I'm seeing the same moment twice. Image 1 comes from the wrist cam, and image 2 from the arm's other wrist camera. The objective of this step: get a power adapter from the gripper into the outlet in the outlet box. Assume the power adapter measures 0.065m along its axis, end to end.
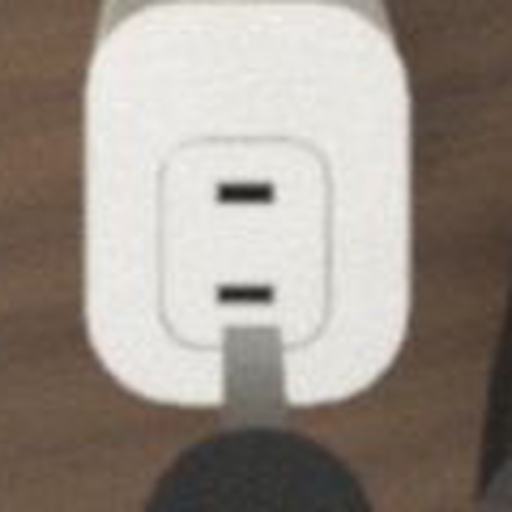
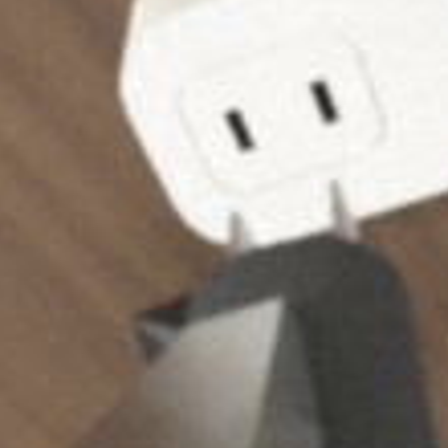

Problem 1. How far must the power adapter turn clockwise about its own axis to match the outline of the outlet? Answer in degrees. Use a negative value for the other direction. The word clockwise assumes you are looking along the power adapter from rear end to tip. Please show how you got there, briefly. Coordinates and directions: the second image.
Across its tip, its midline runs from (238, 229) to (346, 195)
Matched to the outlet, that would run from (238, 229) to (346, 195)
So it's rolled about 0°
So: 0
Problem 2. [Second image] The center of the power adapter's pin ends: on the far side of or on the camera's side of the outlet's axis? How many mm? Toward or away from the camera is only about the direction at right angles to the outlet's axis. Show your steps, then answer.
The second image: tip at (291, 212), outlet at (281, 116)
The first image: tip at (250, 388), outlet at (244, 243)
Let g be the gap along the axis, d the offset away from the second image's camera, and s the offset to the right in the second image
s ≈ 0.5 mm
In the second image it looks 11.8 mm out along the axis: 0.5 g + 0.87 d = 11.8
In the first image it looks 0.0 mm across the axis (right is positive): 0.94 d + 0.33 s = 0.0
Solving: g = 23.9 mm, d = -0.2 mm
So: 0.2 mm to the camera's side
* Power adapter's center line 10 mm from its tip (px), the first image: (254, 469)
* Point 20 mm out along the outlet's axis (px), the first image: (250, 364)
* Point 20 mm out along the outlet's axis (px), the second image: (286, 195)
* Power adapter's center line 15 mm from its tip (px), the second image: (296, 288)
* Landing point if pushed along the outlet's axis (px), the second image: (285, 115)
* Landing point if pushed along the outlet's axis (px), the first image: (244, 239)
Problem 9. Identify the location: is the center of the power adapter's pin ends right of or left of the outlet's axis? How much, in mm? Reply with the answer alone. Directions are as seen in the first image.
0.0 mm
